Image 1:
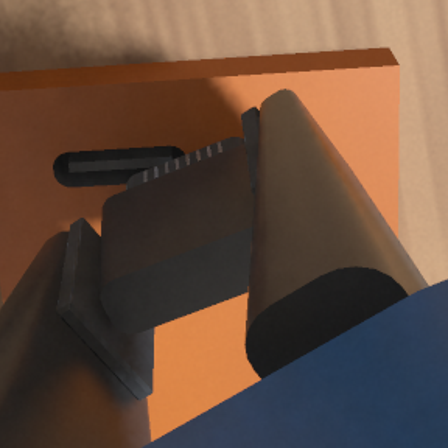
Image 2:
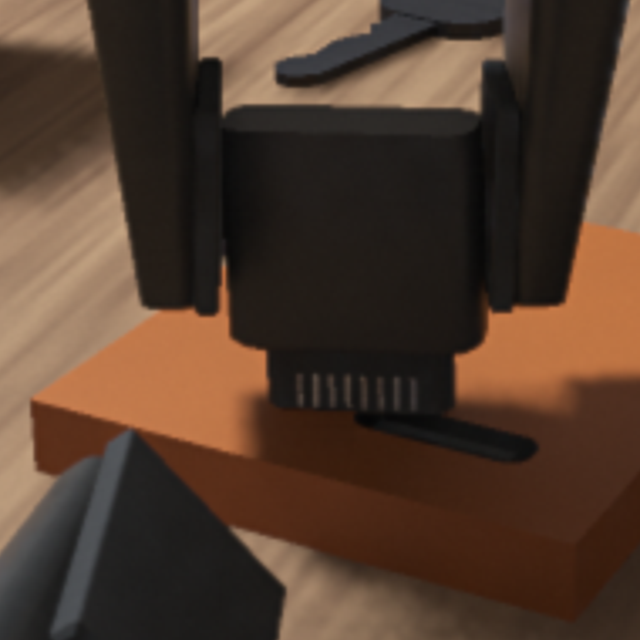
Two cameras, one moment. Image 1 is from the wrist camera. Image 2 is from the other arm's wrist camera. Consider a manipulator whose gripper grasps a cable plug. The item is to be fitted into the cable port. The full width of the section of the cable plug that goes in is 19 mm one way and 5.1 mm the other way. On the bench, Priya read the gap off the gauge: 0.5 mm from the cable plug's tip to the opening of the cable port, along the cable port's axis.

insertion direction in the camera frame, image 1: [0.00, -0.38, 0.93]
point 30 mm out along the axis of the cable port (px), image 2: (444, 148)
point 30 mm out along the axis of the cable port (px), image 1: (108, 269)
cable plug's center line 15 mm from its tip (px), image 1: (194, 219)
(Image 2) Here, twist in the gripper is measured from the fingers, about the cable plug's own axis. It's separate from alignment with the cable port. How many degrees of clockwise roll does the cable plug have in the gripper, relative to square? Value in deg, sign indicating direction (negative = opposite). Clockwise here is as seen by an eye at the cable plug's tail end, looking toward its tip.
+14
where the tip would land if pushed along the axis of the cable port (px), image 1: (188, 168)
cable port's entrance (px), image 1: (120, 166)
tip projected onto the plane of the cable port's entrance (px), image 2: (362, 406)
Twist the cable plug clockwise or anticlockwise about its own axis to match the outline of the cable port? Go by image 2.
clockwise
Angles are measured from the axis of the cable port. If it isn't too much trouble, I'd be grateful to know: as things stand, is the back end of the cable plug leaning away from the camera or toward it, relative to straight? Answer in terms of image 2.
Away
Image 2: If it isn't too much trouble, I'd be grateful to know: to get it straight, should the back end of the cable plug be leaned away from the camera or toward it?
Toward
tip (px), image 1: (188, 169)
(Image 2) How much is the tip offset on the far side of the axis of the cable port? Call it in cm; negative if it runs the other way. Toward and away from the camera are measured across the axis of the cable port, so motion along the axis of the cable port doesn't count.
+0.56
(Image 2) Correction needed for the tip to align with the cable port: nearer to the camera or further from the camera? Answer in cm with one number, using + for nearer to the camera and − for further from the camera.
+0.56
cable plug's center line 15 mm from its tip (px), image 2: (356, 262)
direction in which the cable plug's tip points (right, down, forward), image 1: [-0.04, -0.40, 0.92]
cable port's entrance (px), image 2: (445, 432)
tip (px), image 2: (362, 401)
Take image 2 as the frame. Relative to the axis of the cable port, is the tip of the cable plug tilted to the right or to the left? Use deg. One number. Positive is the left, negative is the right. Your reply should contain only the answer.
-1
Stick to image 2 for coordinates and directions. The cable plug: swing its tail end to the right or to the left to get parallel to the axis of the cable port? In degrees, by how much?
1° right
